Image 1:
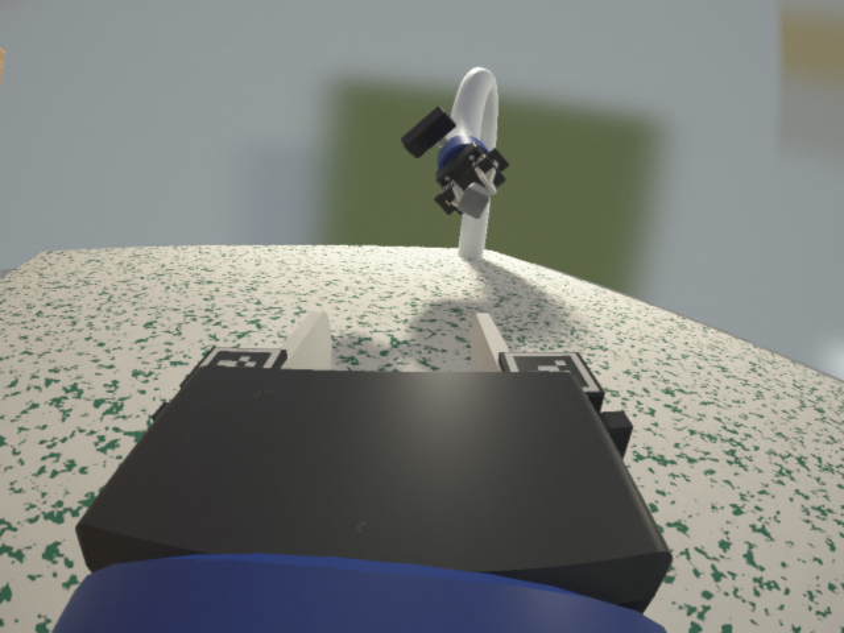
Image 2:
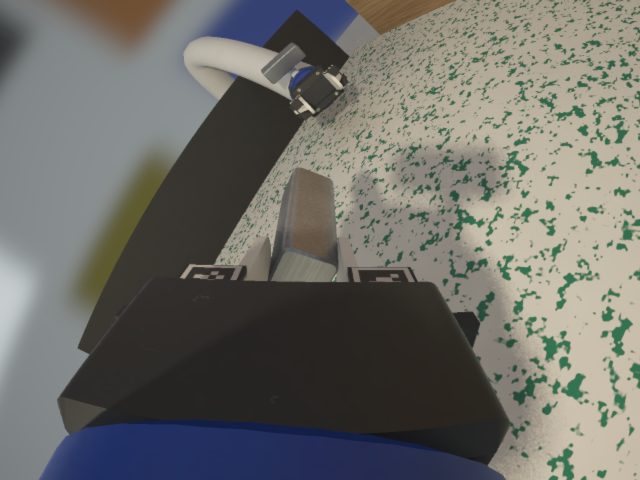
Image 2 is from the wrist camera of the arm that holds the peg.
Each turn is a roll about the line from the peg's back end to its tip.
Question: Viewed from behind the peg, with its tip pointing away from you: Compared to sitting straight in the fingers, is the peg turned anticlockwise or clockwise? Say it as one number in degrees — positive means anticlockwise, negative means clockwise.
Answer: -22.7
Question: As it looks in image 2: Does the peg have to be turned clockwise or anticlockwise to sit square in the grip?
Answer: Anticlockwise
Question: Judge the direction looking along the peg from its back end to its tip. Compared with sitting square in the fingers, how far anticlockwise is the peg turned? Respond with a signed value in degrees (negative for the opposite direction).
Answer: -22.7
